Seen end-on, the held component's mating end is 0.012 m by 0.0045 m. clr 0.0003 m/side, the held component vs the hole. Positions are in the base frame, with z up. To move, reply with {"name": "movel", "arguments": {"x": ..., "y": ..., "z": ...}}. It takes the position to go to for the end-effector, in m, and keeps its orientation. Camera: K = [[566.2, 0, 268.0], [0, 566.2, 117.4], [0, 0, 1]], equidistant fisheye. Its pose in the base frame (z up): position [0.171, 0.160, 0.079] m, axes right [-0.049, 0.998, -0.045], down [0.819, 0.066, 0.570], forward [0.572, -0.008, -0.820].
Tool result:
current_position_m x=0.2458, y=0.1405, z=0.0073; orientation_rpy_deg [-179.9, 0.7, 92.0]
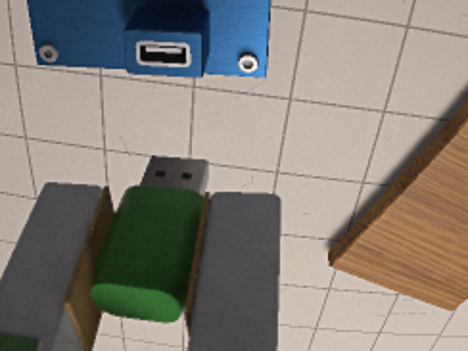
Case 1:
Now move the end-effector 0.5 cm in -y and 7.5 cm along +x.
{"name": "movel", "arguments": {"x": 0.3208, "y": 0.1355, "z": 0.0073}}
